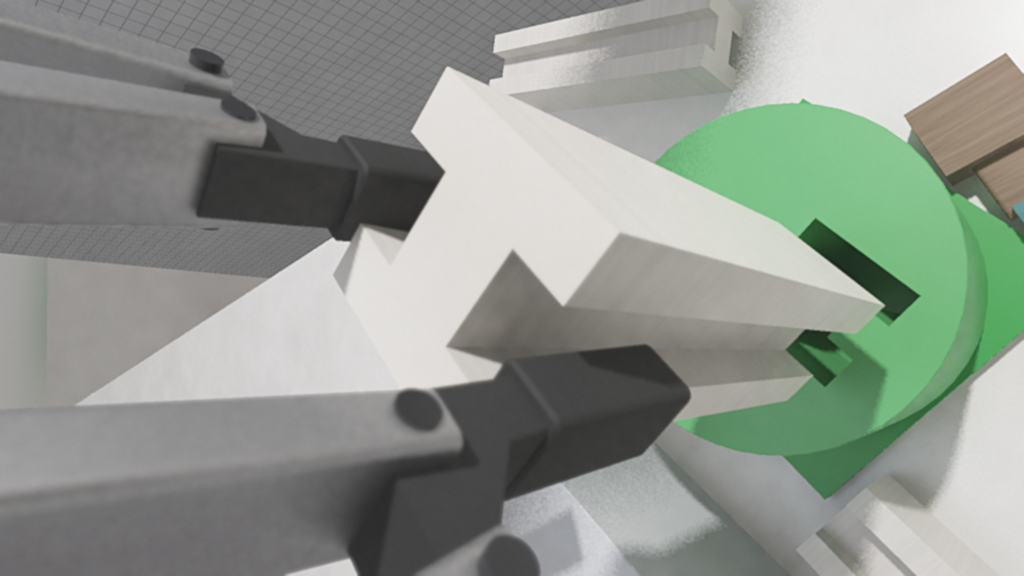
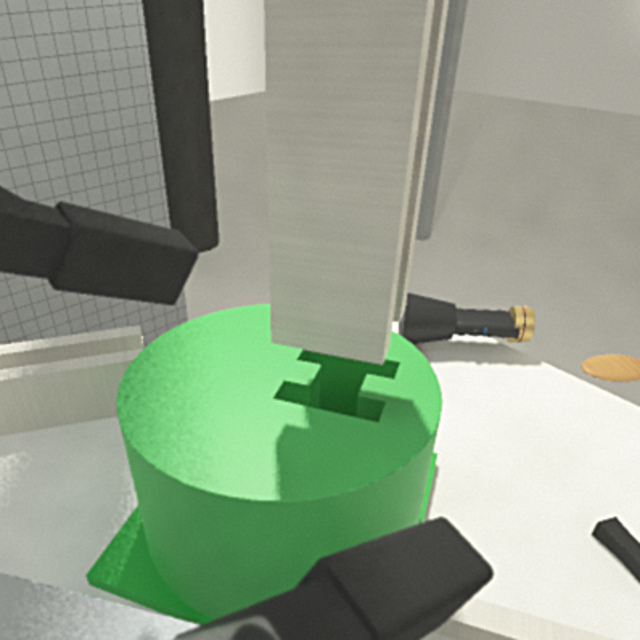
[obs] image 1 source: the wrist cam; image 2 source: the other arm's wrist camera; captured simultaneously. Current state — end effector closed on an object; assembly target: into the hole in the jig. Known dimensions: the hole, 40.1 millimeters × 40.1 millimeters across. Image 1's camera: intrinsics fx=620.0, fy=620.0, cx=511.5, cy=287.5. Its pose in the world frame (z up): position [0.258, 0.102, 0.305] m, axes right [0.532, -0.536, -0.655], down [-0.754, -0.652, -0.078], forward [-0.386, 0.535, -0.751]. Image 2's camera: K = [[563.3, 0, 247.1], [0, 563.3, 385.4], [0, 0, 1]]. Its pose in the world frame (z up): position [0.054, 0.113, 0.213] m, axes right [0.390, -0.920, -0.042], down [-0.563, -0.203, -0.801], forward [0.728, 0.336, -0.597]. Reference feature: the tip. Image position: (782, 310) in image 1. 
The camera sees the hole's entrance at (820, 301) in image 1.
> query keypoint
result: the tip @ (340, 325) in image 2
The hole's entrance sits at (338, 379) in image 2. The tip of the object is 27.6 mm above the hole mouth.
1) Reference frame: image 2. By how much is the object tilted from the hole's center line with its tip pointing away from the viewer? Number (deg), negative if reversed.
0.0
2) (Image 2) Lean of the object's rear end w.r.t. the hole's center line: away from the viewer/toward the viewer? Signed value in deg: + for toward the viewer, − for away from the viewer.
0.0
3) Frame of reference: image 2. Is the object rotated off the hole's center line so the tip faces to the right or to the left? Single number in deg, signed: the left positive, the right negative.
0.0
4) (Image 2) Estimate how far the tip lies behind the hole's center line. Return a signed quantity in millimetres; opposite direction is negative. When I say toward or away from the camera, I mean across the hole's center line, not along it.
-5.4
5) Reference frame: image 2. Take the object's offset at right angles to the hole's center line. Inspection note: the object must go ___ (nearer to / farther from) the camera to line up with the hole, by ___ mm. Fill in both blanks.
Farther from, 5.4 mm
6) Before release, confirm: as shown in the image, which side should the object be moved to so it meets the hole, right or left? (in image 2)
Right
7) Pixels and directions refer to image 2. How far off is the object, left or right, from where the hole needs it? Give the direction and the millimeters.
0.7 mm left
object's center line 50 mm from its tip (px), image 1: (715, 299)
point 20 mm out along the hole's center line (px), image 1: (801, 297)
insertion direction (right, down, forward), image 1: [0.66, 0.08, 0.75]
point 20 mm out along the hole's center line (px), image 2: (341, 335)
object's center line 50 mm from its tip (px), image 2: (349, 181)
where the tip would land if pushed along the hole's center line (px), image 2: (336, 387)
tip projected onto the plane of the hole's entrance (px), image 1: (809, 314)
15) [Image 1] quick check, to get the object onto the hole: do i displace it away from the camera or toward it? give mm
toward the camera, 2.3 mm
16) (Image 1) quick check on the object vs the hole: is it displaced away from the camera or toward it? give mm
away from the camera, 2.3 mm
